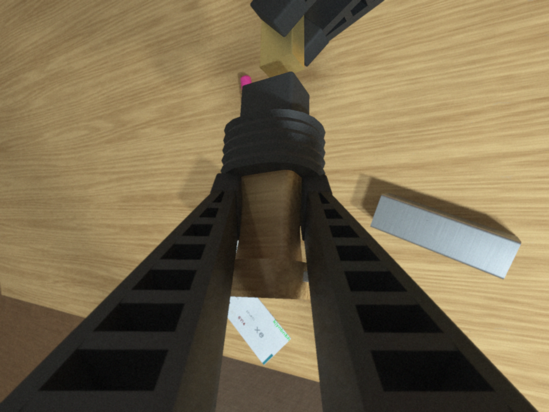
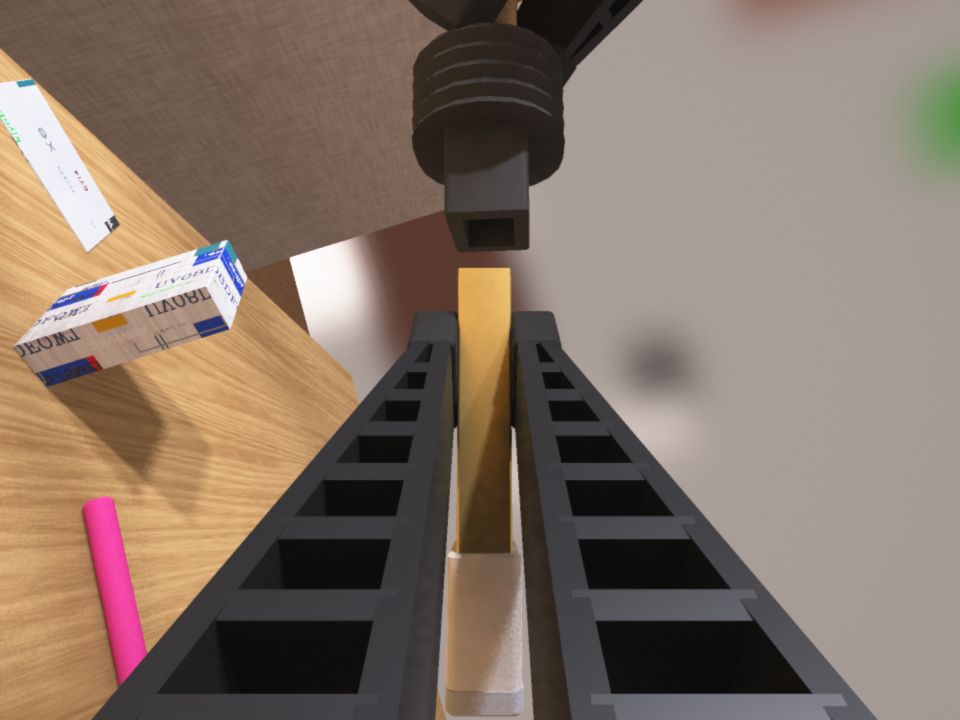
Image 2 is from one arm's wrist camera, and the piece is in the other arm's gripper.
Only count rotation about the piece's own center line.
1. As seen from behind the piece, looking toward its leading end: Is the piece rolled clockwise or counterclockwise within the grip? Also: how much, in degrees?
28.3 deg counterclockwise

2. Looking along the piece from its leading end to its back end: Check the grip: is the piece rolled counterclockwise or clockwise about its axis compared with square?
Clockwise
